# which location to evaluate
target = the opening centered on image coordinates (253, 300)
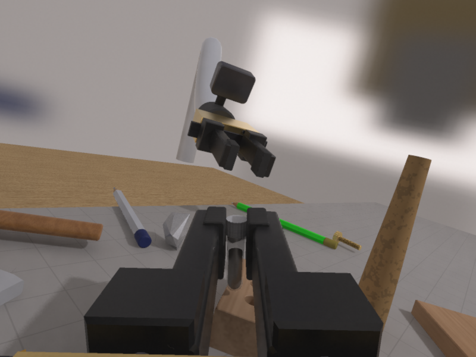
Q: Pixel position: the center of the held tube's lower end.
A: [234, 289]

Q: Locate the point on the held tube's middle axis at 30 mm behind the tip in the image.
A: [236, 232]

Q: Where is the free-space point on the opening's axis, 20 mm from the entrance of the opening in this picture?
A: [263, 262]

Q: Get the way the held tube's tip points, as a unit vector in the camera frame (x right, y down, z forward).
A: [-0.04, 0.98, 0.21]

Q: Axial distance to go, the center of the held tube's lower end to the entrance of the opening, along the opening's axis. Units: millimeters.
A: 3 mm

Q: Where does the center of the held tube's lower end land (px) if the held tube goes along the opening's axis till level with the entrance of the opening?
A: [232, 294]

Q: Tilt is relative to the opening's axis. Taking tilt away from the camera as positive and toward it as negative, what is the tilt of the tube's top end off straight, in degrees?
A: -7°

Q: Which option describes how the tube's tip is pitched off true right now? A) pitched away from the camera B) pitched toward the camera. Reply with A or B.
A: A

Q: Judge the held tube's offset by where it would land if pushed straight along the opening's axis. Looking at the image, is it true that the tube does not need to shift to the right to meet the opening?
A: No

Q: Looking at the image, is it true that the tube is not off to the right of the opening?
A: Yes

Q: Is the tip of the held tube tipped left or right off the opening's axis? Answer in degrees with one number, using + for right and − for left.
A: 11

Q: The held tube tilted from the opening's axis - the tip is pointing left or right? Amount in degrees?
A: right, 11°
